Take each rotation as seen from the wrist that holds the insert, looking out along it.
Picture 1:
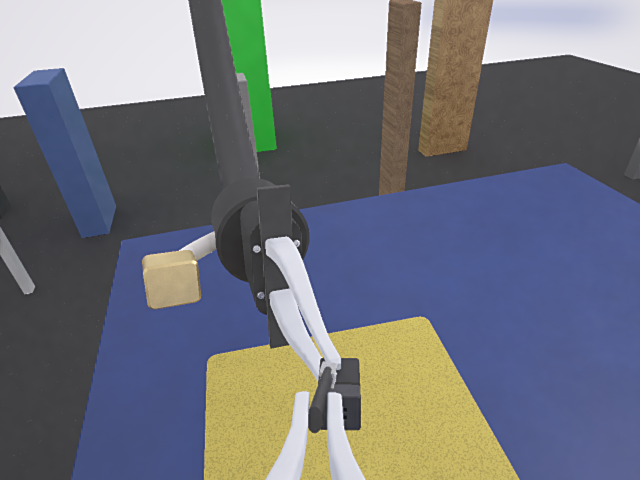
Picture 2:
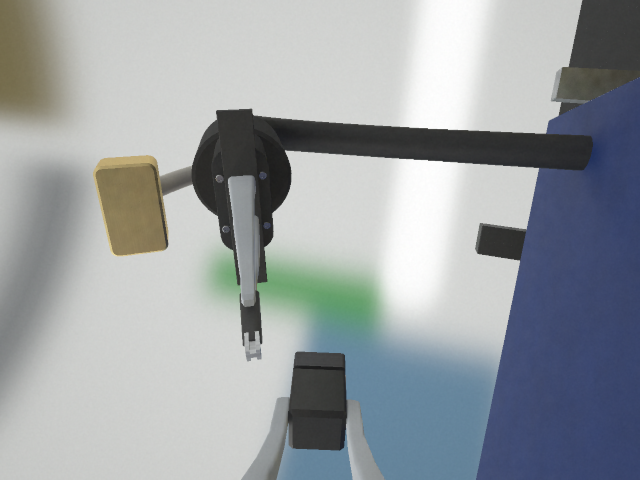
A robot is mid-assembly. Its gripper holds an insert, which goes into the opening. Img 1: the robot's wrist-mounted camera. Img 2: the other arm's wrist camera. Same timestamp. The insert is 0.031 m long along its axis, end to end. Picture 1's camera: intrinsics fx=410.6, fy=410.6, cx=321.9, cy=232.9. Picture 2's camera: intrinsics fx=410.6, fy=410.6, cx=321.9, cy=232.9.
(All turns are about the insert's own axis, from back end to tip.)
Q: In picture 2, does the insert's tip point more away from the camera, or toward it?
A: Toward
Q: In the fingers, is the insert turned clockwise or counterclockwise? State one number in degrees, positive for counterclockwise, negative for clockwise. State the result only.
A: -1
